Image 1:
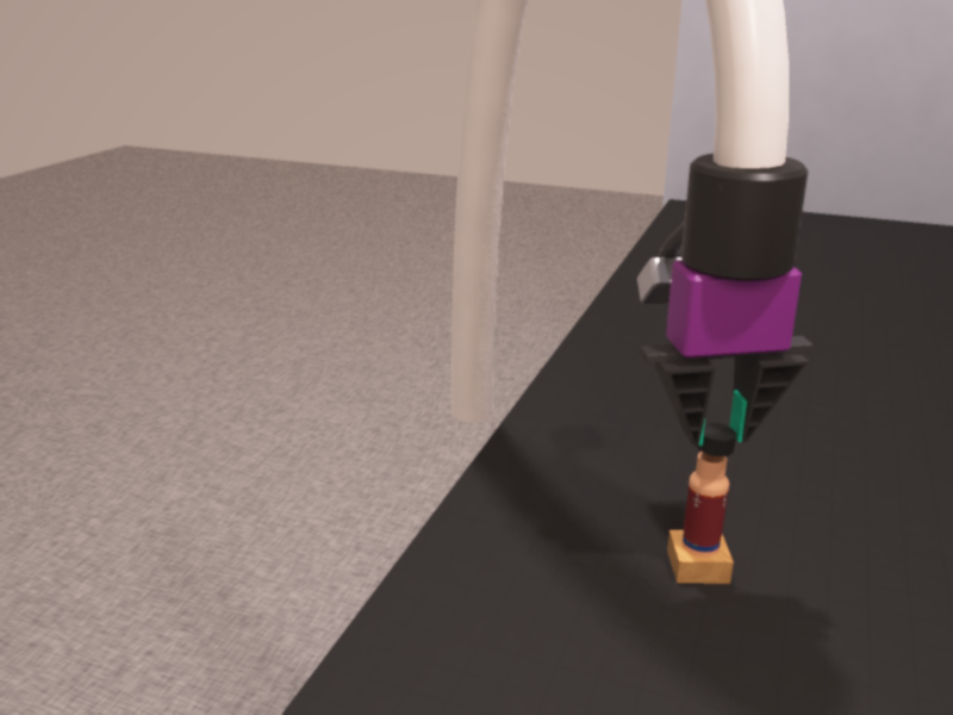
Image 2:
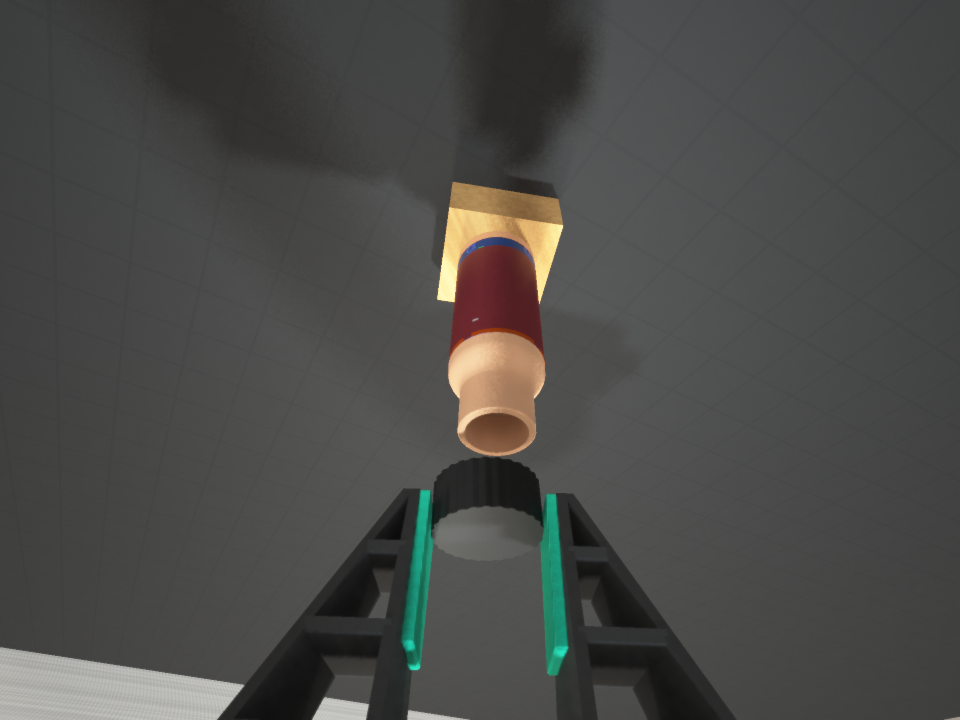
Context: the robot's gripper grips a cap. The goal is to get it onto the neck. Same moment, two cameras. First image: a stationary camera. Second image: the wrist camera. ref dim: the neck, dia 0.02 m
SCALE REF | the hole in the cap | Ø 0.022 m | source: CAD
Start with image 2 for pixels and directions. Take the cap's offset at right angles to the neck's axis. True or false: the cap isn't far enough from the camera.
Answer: False
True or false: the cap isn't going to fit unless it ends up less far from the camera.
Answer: True
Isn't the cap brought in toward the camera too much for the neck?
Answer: No
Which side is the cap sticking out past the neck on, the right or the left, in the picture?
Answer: left
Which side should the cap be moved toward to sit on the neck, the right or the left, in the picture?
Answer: right
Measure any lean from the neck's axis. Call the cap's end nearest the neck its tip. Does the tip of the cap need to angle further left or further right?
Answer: Further right
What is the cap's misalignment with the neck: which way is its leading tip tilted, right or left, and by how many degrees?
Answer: Left, 2 degrees
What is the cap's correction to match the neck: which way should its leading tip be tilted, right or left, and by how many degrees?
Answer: Right, 2 degrees
